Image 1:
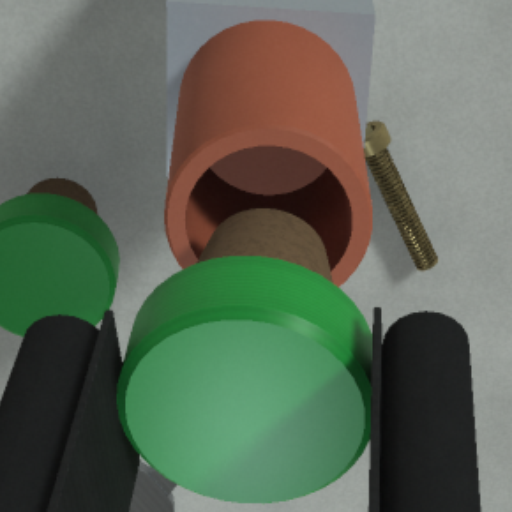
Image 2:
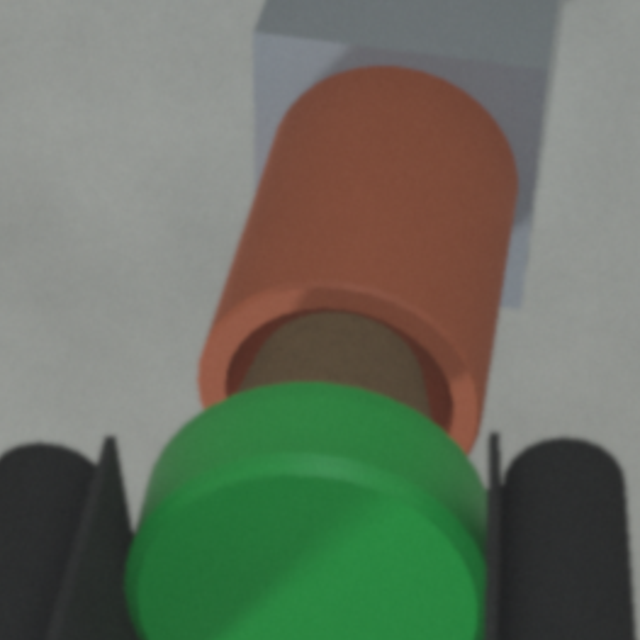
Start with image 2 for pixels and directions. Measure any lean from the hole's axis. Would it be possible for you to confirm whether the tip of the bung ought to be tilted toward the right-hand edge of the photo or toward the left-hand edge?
It ought to be tilted toward the right-hand edge.
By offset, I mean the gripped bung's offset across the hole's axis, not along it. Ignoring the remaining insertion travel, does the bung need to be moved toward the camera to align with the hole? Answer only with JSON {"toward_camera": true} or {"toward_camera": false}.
{"toward_camera": false}
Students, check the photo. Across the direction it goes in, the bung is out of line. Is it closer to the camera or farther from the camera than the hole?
Closer
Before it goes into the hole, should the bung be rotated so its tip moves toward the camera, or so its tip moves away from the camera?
It should be rotated so its tip moves toward the camera.
